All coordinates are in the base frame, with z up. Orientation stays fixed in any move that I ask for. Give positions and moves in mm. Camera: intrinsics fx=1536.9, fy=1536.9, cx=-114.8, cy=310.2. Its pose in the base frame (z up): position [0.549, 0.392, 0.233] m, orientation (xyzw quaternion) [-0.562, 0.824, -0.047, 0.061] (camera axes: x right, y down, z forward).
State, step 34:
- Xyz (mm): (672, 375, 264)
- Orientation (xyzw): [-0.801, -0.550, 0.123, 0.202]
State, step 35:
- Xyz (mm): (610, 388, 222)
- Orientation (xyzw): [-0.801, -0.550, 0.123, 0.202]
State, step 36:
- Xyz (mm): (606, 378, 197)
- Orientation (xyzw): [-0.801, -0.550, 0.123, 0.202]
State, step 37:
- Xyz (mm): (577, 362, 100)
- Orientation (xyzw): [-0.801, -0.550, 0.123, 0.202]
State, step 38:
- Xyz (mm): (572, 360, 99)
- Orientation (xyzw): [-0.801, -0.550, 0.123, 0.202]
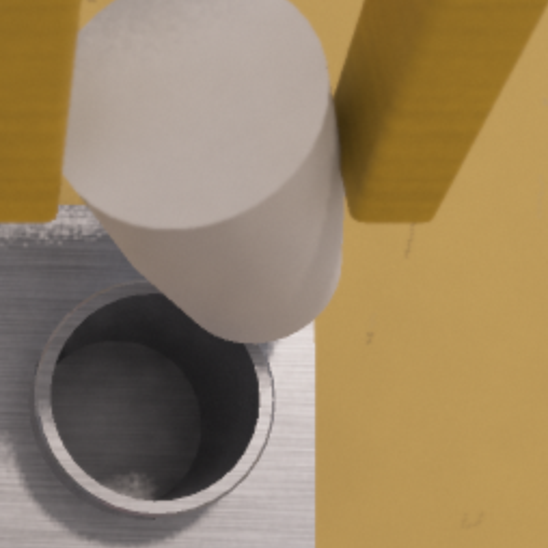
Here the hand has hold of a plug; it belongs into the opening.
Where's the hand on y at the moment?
360
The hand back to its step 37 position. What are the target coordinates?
(577, 362, 100)
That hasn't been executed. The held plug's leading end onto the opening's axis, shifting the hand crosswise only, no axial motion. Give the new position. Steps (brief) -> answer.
Now at (572, 360, 99)
Move by (-9, 15, 0)
x: 572 - 9 = 563
y: 360 + 15 = 375
z: 99 + 0 = 99
=> (563, 375, 99)
